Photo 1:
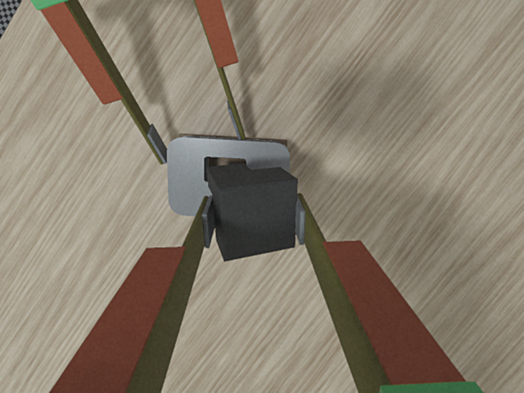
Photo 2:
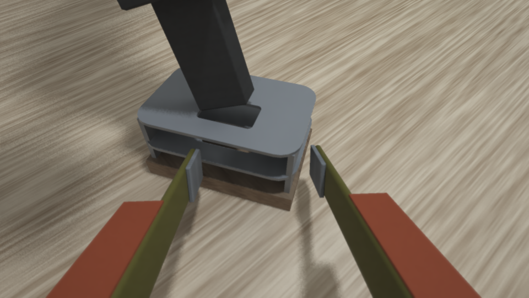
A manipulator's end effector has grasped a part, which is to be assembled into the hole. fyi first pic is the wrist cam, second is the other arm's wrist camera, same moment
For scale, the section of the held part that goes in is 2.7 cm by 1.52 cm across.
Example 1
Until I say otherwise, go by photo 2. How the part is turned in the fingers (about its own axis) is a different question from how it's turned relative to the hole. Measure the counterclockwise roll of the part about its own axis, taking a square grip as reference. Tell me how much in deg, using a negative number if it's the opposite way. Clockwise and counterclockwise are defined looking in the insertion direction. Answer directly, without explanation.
0
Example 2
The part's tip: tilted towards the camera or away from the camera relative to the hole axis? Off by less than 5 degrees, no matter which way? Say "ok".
towards
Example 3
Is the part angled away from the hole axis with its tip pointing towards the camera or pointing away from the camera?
towards
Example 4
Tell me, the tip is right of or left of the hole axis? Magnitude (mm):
left, 0.4 mm
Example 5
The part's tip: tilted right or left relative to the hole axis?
right
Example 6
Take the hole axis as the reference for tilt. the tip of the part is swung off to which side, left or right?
right
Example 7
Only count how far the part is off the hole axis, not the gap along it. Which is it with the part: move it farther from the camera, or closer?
Move it closer to the camera, 2.6 mm.
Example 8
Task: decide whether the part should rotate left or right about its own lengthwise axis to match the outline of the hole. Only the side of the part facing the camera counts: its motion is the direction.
left
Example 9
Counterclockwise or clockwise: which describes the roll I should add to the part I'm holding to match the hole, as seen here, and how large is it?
Clockwise, 5°.
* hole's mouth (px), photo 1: (224, 170)
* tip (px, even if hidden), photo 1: (226, 174)
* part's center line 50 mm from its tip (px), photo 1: (245, 200)
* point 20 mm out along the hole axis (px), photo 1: (221, 175)
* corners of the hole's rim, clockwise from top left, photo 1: (203, 156), (246, 158), (245, 184), (203, 182)
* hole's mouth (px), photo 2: (229, 111)
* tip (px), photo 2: (227, 101)
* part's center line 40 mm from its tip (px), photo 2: (197, 22)
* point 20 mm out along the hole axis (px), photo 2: (226, 79)
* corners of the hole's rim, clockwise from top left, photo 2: (210, 95), (262, 106), (251, 129), (194, 116)
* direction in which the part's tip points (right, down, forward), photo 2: [0.27, 0.78, 0.56]
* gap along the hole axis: 4.8 mm
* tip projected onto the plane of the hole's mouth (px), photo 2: (228, 108)
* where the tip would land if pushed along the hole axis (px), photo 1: (226, 173)
